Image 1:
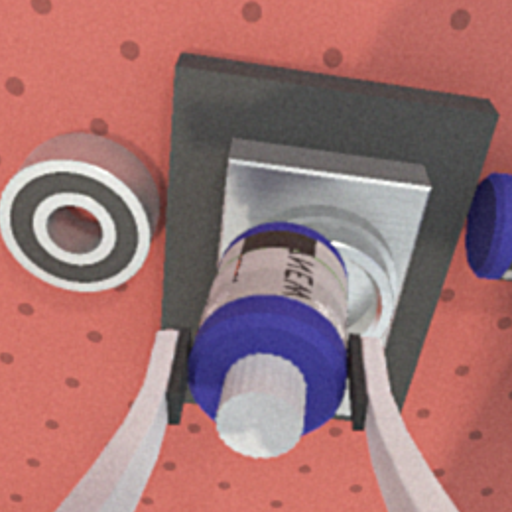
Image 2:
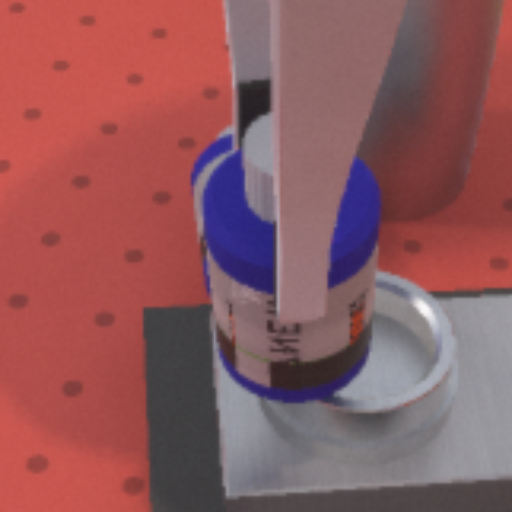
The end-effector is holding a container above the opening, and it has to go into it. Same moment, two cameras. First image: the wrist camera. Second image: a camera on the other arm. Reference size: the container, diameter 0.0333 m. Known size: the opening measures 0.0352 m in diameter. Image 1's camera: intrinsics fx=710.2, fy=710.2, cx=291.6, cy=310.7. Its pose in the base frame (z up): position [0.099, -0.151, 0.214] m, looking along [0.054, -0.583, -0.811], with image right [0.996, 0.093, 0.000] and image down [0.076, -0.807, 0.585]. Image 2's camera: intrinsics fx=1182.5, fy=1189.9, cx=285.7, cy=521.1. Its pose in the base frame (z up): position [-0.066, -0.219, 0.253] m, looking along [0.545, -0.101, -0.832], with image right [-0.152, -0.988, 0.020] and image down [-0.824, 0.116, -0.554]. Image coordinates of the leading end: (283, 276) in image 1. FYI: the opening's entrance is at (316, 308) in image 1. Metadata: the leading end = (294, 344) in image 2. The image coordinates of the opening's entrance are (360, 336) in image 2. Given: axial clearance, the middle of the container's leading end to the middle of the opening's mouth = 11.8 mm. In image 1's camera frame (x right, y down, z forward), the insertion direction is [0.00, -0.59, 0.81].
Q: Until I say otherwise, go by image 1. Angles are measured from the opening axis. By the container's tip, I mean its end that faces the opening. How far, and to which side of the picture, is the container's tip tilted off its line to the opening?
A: 3.9° to the right

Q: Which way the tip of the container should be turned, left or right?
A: It should be turned to the left.

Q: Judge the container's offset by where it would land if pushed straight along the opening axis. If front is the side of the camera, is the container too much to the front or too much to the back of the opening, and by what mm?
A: Too much to the front, 19 mm.

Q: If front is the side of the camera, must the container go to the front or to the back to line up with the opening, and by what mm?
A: To the back, 19 mm.

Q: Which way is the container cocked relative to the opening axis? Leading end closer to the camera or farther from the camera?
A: farther

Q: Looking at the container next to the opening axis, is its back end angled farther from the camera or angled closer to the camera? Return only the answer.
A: closer

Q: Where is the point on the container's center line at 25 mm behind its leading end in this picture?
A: (274, 330)

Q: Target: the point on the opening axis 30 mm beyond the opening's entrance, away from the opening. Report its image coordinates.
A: (319, 377)

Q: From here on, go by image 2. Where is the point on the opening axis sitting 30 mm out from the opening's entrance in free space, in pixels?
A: (371, 239)

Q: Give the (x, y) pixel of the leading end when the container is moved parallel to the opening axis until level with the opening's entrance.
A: (292, 380)

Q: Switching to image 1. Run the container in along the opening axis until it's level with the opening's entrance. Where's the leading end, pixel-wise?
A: (283, 253)
